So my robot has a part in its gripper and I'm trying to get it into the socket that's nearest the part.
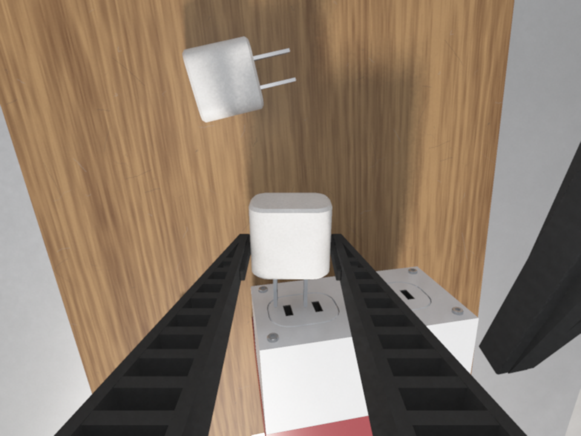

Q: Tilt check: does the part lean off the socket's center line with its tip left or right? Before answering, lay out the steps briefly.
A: Tip at [290, 303]
30 mm back along its center line: [290, 240]
If it were straight, that would be at [287, 238]
The difference has a component of 2.8 px right
At about 2.48 px/mm, that's 2.8 / 2.48 = 1.1 mm
Its tail end leans asin(1.1 / 30) = 2° that way, so its tip points left
Final answer: Left

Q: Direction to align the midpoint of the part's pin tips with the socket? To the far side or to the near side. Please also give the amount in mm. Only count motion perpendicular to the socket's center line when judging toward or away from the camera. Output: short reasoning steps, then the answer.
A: Tip at [290, 303], socket at [302, 308]
Gap along the axis ≈ 1.5 mm
Pushed straight in, it lands at [290, 306]
Its miss has a component of 2.5 px to the far side
Scale that way ≈ 1.29 px/mm
Offset = 2.5 / 1.29 = 1.9 mm
Final answer: 1.9 mm to the near side

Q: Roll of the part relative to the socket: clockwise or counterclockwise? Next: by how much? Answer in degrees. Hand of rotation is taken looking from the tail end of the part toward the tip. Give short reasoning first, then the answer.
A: Across its tip, its midline runs from [274, 303] to [306, 303]
Matched to the socket, that would run from [274, 305] to [306, 301]
So it's rolled about 10° clockwise
Final answer: 10 degrees clockwise

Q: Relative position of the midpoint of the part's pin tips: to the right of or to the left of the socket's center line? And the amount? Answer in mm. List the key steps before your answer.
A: Tip at [290, 303], socket at [302, 308]
Gap along the axis ≈ 1.5 mm
Pushed straight in, it lands at [290, 306]
Its miss has a component of 12.0 px left
Scale that way ≈ 2.32 px/mm
Offset = 12.0 / 2.32 = 5.2 mm
Final answer: 5.2 mm left

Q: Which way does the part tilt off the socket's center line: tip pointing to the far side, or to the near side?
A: Far side

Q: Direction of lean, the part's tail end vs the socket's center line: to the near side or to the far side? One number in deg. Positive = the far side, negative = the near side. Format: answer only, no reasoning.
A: -3

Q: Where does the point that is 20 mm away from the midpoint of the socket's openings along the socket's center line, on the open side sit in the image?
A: [301, 266]

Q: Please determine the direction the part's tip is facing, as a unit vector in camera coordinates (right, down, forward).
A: [0.00, 0.93, 0.37]

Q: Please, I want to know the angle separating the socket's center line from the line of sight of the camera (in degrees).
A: 57

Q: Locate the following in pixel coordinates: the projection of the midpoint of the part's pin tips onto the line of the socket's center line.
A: [302, 305]
